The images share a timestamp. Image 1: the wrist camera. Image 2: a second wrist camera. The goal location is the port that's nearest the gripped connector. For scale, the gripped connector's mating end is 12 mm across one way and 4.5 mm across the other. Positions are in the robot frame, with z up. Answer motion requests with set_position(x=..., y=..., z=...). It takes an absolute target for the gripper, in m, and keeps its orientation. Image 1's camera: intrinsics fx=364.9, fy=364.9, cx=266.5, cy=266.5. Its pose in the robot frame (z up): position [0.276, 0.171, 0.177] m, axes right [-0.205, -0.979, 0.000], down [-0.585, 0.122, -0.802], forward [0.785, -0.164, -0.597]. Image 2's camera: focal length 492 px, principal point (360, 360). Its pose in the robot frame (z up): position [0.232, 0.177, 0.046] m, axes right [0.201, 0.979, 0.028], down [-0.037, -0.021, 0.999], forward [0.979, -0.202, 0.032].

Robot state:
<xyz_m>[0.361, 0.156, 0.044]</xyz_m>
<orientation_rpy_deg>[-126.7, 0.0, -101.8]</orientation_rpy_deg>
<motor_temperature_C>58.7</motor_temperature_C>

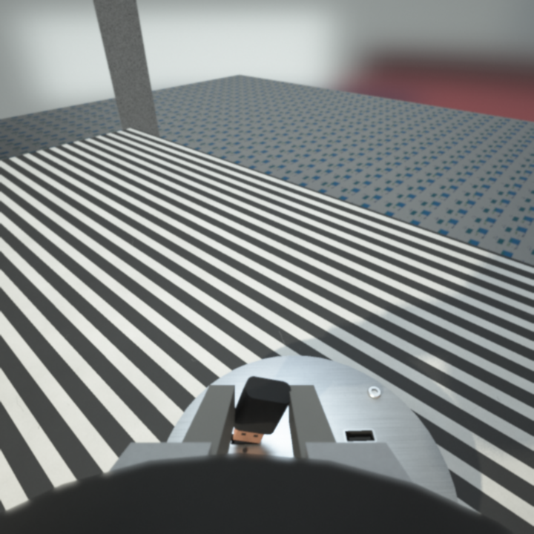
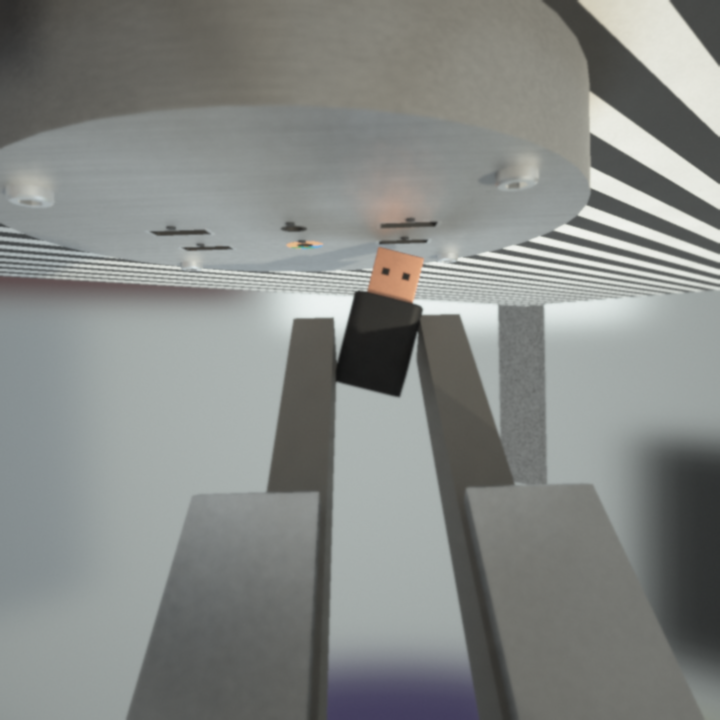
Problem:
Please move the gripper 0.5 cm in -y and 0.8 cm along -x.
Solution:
set_position(x=0.353, y=0.151, z=0.044)
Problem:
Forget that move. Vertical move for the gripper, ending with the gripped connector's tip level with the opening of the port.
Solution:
set_position(x=0.361, y=0.156, z=0.041)
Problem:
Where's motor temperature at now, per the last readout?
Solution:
58.7 C
